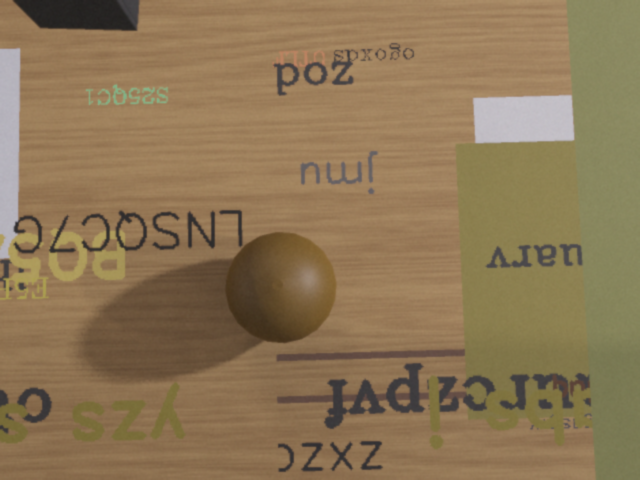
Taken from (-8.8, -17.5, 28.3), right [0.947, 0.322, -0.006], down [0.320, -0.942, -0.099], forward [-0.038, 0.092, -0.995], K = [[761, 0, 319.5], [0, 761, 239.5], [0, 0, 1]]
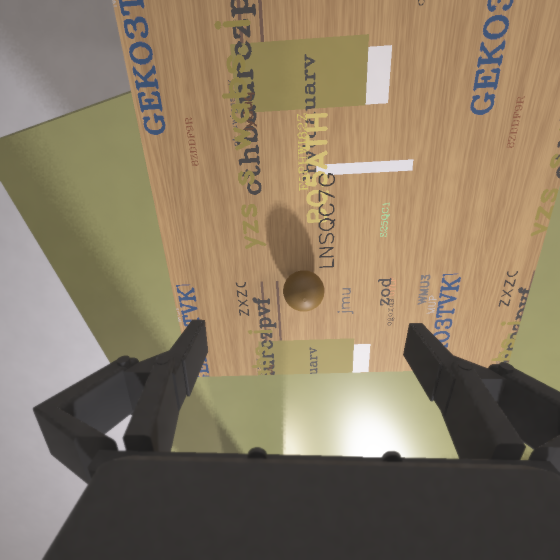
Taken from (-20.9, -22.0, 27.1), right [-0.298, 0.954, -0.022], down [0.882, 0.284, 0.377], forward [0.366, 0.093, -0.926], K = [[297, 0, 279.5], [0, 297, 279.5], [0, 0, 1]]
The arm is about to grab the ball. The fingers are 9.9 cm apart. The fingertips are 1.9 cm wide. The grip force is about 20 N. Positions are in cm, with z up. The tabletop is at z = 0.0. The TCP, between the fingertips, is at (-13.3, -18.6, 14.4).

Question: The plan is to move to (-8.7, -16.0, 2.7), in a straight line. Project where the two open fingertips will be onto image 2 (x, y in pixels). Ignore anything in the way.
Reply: (255, 314) and (361, 315)

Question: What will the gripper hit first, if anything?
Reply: Nothing
